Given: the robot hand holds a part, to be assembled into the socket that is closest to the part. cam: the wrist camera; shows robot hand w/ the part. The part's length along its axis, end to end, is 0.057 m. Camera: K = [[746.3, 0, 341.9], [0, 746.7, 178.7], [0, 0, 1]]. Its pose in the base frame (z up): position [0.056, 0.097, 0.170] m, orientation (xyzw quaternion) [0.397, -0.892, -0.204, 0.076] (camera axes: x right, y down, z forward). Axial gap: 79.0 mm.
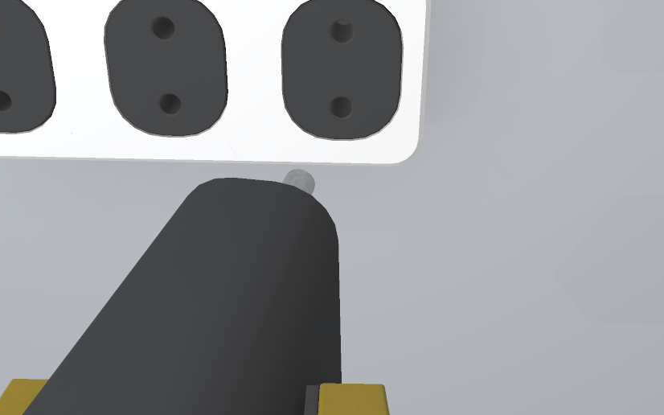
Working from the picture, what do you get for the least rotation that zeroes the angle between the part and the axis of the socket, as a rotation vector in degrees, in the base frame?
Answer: [11, -4, 0]

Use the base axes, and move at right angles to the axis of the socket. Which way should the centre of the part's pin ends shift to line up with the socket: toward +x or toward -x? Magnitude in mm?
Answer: 1.3 mm -x

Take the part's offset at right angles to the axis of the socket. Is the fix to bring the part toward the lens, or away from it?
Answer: Toward the lens, 1.8 mm.

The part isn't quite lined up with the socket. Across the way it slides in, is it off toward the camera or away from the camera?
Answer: away

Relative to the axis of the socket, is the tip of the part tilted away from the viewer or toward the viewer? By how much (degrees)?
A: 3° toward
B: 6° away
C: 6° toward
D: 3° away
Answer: C

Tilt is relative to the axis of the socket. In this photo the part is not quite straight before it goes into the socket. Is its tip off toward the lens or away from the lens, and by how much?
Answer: Toward the lens, 6°

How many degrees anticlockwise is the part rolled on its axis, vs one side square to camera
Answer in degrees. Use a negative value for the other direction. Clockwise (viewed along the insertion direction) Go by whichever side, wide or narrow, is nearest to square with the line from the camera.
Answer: 22

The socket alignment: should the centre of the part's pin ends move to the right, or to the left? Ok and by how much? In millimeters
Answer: 3.3 mm right

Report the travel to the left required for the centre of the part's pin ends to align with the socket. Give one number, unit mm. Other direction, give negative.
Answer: -3.3

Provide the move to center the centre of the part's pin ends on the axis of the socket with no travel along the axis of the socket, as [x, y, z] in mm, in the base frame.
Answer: [-1.3, -3.5, 0.0]
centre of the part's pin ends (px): [303, 237]
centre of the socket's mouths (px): [341, 70]
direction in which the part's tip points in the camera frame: [0.21, -0.49, 0.85]
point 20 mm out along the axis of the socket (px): [339, 97]
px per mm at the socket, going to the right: 4.1
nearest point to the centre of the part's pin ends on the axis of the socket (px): [327, 229]
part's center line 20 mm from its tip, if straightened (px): [291, 317]
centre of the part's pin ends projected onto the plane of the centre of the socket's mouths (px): [327, 76]
